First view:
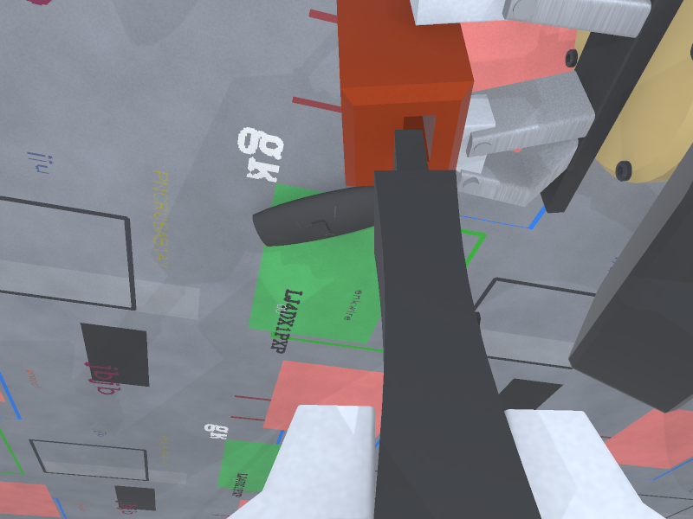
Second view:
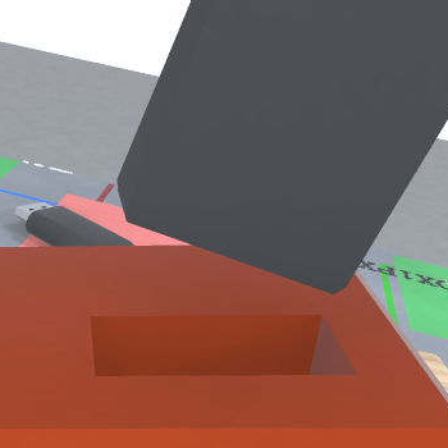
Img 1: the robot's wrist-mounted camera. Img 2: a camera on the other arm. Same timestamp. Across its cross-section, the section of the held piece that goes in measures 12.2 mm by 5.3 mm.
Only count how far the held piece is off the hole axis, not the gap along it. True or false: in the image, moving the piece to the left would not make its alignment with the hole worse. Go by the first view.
False
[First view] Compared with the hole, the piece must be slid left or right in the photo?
Right
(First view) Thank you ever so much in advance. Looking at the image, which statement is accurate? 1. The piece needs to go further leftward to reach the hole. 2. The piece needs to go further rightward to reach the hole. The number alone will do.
2
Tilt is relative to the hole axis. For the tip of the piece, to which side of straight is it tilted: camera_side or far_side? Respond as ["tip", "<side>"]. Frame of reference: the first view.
["tip", "far_side"]
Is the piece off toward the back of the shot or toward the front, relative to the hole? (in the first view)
Toward the front
